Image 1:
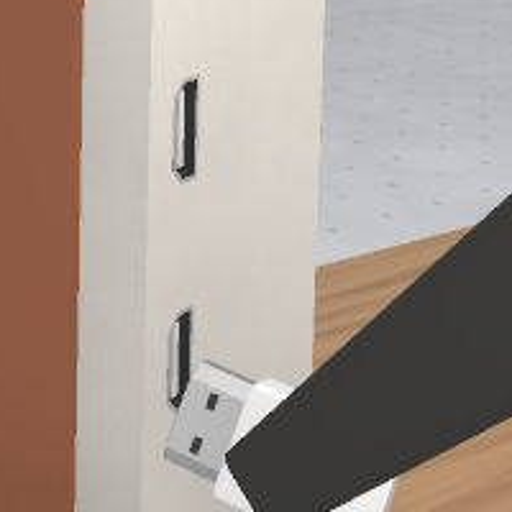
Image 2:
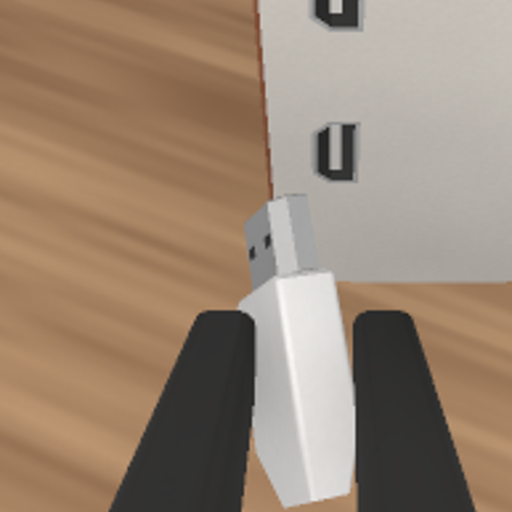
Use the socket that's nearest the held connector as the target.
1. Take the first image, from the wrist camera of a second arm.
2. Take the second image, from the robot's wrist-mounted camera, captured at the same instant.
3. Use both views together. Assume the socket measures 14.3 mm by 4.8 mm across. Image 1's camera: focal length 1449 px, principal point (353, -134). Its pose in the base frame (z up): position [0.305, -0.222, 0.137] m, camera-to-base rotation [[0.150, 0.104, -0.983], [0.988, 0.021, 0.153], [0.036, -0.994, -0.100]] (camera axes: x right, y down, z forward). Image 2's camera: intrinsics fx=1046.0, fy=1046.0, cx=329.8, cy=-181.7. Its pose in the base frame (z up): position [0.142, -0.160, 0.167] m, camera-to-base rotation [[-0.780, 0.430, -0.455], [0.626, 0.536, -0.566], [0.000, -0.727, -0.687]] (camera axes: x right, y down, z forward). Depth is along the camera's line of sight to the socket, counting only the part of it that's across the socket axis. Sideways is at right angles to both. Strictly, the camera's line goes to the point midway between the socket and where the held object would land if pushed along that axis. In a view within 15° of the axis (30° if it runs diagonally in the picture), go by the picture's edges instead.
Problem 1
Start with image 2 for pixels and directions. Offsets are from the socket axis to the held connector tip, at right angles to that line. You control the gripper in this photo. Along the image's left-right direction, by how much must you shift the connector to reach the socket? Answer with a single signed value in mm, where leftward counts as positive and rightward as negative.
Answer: -8.1 mm
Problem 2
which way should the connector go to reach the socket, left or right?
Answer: right
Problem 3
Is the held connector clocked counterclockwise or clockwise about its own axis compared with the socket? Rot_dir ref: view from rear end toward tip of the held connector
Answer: Clockwise
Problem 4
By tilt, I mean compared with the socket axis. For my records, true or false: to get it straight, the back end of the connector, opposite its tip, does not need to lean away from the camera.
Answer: True
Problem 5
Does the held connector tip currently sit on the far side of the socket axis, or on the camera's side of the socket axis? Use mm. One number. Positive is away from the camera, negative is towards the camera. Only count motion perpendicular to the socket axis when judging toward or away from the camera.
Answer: 2.3
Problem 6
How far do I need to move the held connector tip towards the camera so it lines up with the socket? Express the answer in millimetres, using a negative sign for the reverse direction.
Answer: 2.3
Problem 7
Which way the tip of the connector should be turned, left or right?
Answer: It should be turned to the right.
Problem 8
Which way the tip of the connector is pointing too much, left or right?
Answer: It points too much to the left.
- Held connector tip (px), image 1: (182, 409)
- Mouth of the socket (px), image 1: (179, 361)
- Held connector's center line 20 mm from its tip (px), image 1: (310, 468)
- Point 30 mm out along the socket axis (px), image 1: (355, 416)
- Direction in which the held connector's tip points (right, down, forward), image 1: [-0.91, -0.30, 0.29]
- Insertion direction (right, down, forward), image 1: [-0.86, -0.08, 0.50]
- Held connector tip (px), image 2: (271, 210)
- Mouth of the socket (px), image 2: (335, 153)
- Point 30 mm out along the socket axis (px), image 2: (336, 406)
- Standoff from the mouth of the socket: 6.7 mm
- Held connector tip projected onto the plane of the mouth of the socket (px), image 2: (273, 161)
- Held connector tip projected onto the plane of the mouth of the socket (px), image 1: (144, 396)
